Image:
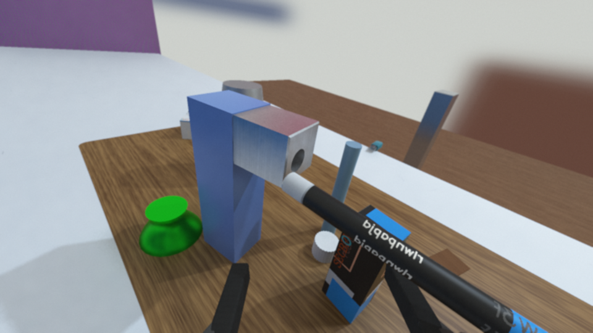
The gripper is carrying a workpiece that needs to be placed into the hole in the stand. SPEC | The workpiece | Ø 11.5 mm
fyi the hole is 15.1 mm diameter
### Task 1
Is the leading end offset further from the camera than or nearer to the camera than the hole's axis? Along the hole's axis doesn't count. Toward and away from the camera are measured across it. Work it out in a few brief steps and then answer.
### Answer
Leading end at (287, 180), hole at (298, 160)
Gap along the axis ≈ 4.9 mm
Pushed straight in, it lands at (280, 177)
Its miss has a component of 9.2 px nearer to the camera
Scale that way ≈ 0.73 px/mm
Offset = 9.2 / 0.73 = 12.6 mm
Answer: Nearer

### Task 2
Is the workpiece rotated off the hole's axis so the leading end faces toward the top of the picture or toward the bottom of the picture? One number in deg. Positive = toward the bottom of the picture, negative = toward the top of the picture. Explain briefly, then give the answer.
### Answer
Leading end at (287, 180)
50 mm back along its center line: (375, 239)
If it were straight, that would be at (381, 226)
The difference has a component of 13.4 px toward the bottom of the picture
At about 2.32 px/mm, that's 13.4 / 2.32 = 5.8 mm
Its tail end leans asin(5.8 / 50) = 7° that way, so its leading end points toward the top of the picture
Answer: -7

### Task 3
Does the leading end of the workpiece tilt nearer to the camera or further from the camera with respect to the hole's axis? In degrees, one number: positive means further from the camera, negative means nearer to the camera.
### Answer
3
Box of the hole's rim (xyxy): [291, 148, 304, 172]
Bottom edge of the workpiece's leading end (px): (283, 188)
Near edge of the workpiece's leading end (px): (283, 179)
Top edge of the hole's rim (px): (303, 149)
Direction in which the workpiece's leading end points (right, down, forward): [-0.76, -0.46, 0.46]
